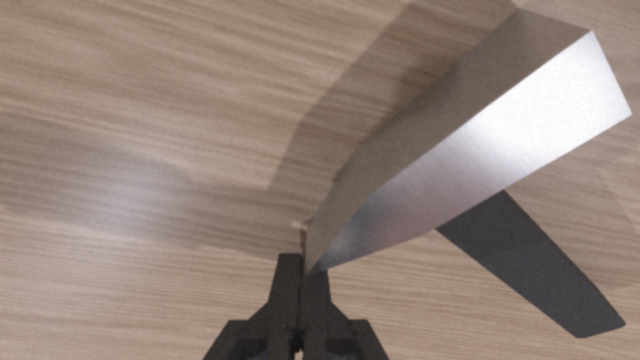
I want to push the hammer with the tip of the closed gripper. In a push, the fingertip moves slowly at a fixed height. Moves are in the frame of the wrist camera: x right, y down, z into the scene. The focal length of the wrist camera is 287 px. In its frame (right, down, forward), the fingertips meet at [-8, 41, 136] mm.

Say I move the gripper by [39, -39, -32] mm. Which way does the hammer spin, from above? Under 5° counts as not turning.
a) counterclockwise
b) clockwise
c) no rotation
b
